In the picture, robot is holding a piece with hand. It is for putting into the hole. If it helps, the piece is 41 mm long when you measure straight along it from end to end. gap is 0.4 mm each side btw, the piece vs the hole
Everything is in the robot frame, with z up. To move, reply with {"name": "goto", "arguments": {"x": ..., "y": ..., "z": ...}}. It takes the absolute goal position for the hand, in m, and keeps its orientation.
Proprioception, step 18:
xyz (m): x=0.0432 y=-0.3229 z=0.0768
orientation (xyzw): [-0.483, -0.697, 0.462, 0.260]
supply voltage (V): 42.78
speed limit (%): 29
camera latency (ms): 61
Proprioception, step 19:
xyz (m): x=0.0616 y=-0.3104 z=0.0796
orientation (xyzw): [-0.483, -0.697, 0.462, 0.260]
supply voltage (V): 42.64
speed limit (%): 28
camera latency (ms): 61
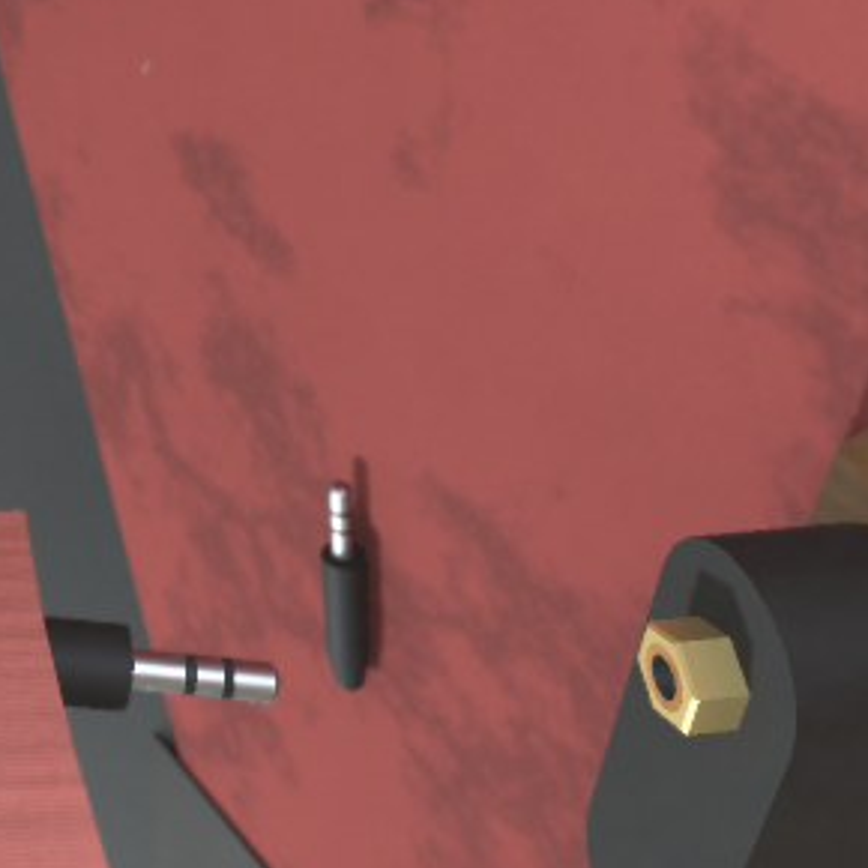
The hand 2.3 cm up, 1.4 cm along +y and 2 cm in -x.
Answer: {"name": "goto", "arguments": {"x": 0.0416, "y": -0.2964, "z": 0.1026}}
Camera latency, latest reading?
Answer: 61 ms
